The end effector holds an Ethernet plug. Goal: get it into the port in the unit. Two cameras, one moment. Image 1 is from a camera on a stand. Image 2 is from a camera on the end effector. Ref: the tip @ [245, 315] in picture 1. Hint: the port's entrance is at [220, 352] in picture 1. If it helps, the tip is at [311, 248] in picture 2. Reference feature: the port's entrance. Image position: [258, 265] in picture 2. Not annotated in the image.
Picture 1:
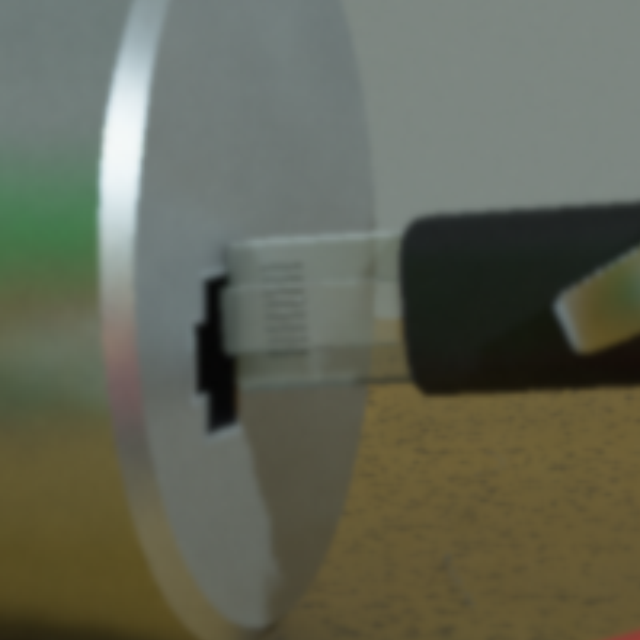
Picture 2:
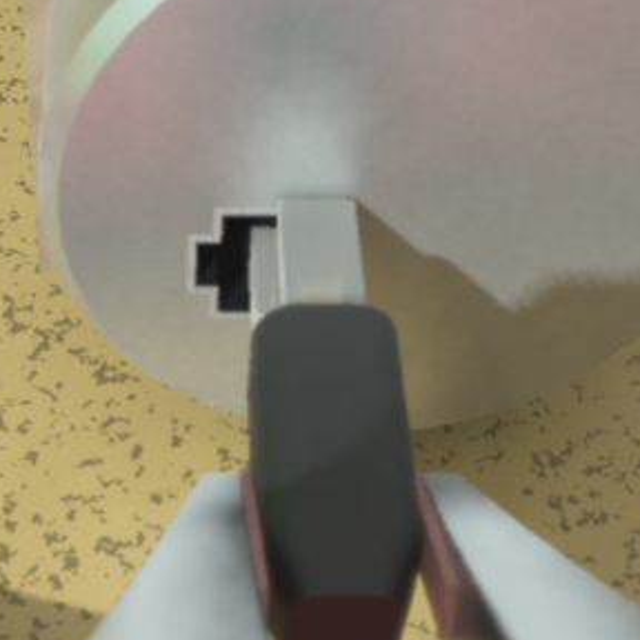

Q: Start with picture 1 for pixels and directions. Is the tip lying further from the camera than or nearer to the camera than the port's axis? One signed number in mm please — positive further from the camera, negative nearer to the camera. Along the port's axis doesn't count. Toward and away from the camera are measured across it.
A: 4.4
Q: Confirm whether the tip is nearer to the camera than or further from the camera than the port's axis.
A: Further
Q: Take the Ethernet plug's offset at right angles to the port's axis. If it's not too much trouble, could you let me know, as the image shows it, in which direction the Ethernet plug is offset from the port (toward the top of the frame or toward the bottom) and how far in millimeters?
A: Toward the top of the frame, 3.0 mm
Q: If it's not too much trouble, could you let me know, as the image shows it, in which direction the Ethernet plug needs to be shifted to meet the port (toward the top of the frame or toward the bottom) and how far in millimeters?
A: Toward the bottom of the frame, 3.0 mm
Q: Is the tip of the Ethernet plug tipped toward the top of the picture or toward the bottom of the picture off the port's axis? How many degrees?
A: 3° down
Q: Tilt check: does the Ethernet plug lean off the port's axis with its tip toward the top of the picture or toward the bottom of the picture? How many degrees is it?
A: 3° down
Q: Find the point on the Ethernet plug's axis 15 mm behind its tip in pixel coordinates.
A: [423, 305]
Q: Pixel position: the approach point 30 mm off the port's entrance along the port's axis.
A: [589, 356]
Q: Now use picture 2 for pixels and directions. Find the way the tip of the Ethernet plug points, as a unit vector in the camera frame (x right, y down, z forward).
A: [0.02, -0.76, 0.65]
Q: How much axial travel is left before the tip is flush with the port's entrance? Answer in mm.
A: 0.5 mm
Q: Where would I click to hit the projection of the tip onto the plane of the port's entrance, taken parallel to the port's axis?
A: [311, 245]
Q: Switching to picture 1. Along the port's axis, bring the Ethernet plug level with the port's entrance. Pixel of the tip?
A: [239, 315]
